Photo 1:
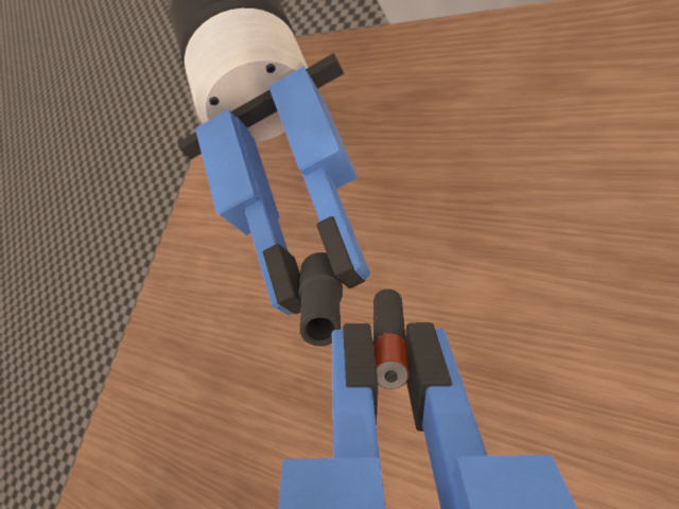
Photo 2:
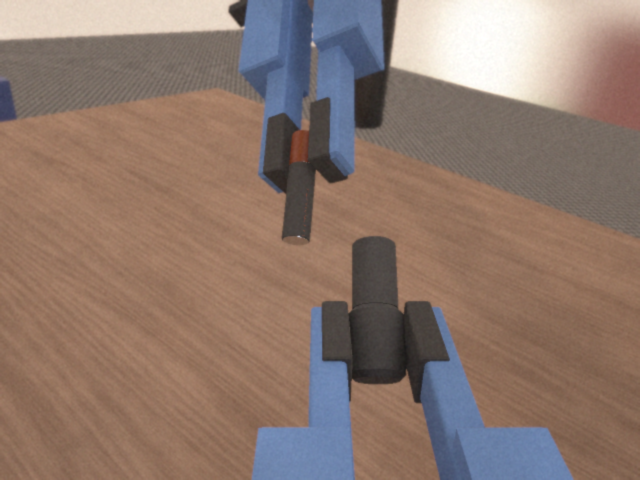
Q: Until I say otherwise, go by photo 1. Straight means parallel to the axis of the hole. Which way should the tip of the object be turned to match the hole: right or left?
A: Left
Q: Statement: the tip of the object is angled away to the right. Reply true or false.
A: true
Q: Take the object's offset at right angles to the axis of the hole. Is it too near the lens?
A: Yes
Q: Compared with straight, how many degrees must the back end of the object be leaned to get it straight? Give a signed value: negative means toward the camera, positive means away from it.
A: +5°
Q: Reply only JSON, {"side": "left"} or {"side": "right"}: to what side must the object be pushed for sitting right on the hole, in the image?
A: {"side": "left"}
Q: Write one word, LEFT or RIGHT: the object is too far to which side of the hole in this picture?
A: RIGHT
